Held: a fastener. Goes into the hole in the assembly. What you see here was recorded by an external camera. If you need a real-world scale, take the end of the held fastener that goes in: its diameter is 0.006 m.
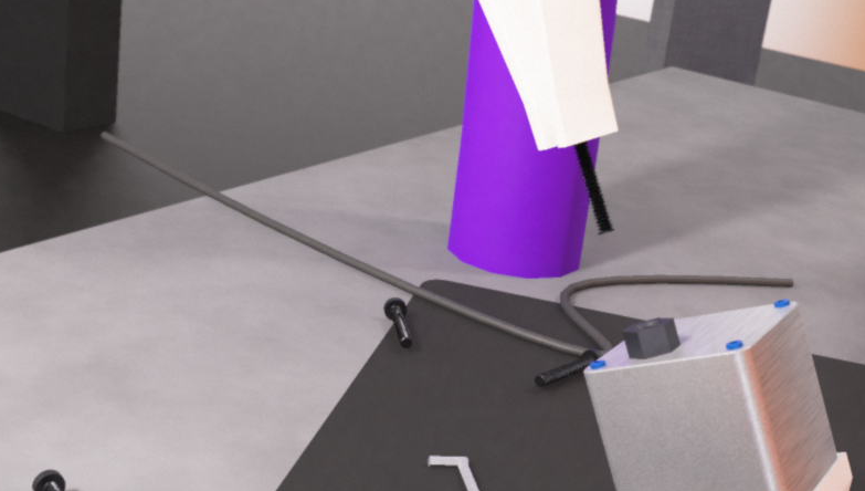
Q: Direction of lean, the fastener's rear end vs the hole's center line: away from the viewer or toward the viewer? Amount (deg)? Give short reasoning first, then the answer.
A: If it were straight, the fastener would be seen about 83° from end-on
It's seen about 87° from end-on
Its rear end leans 87 - 83 = 4° away from the viewer, so its tip points toward the viewer
Answer: 4° away
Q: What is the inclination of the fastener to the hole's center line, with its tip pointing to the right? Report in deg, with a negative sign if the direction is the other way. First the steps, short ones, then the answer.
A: Tip at (606, 232)
30 mm back along its center line: (581, 147)
If it were straight, that would be at (583, 147)
The difference has a component of 2.3 px to the left
At about 2.99 px/mm, that's 2.3 / 2.99 = 0.8 mm
Its rear end leans asin(0.8 / 30) = 2° that way, so its tip points to the right
Answer: 2
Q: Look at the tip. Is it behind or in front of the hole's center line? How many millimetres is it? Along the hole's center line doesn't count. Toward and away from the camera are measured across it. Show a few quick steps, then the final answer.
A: Tip at (606, 232), hole at (647, 324)
Gap along the axis ≈ 33.7 mm
Pushed straight in, it lands at (632, 327)
Its miss has a component of 1.7 px away from the viewer
Scale that way ≈ 0.57 px/mm
Offset = 1.7 / 0.57 = 3.0 mm
Answer: 3.0 mm behind
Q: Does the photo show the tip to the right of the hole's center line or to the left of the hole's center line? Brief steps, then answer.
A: Tip at (606, 232), hole at (647, 324)
Gap along the axis ≈ 33.7 mm
Pushed straight in, it lands at (632, 327)
Its miss has a component of 15.6 px to the left
Scale that way ≈ 2.97 px/mm
Offset = 15.6 / 2.97 = 5.3 mm
Answer: left
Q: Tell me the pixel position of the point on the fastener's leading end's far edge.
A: (606, 232)
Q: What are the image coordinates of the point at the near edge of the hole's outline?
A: (648, 326)
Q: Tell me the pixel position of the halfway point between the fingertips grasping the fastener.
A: (577, 140)
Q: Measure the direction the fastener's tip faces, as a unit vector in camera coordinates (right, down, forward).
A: [0.29, 0.96, 0.03]
